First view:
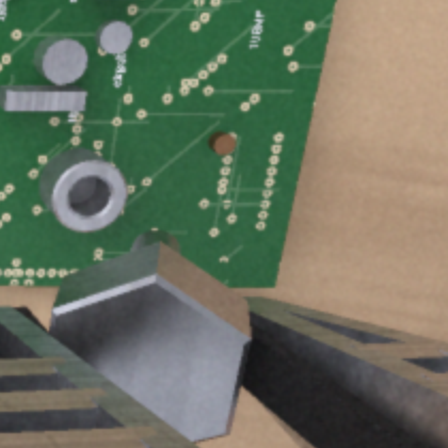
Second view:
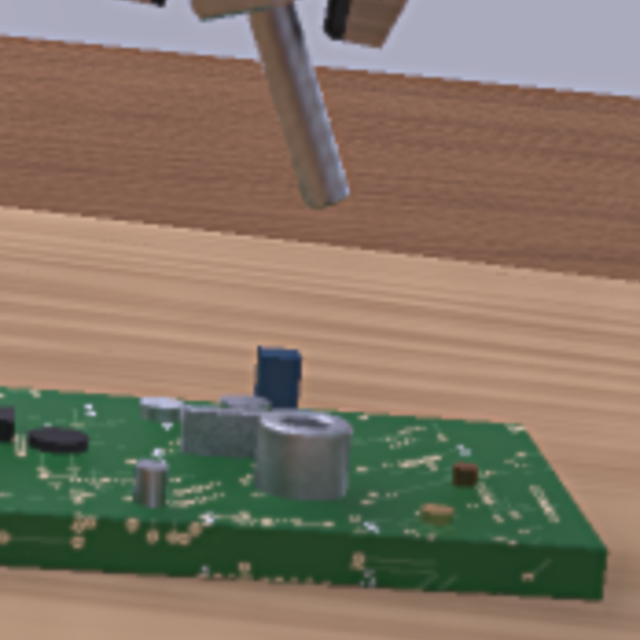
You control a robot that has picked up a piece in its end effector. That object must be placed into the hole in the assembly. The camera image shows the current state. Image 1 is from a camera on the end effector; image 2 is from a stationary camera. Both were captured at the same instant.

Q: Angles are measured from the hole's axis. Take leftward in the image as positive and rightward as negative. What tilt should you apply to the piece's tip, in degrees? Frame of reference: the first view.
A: 22°
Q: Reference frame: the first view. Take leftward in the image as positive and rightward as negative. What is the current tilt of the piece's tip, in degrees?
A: -22°
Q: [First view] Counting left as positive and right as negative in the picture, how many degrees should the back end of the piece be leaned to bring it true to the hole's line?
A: -22°
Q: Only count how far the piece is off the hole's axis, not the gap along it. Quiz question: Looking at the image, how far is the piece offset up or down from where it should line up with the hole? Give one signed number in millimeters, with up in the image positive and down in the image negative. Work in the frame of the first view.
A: +0.6 mm
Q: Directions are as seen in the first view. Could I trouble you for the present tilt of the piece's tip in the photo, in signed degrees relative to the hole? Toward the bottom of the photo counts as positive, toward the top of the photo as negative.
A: -2°
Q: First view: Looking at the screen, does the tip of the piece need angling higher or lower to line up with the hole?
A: Lower
